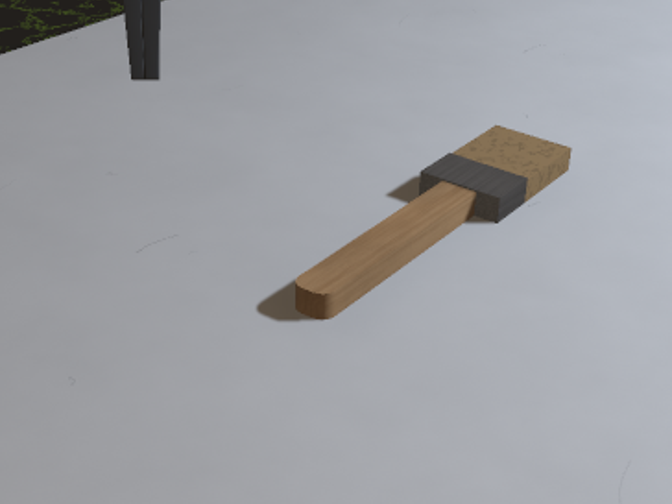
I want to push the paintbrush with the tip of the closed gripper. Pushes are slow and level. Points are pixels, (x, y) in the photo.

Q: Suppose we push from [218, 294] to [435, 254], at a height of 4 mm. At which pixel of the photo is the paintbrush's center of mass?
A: [453, 201]

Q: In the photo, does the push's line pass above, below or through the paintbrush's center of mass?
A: Below it

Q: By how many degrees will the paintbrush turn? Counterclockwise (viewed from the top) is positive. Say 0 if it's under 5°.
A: 22
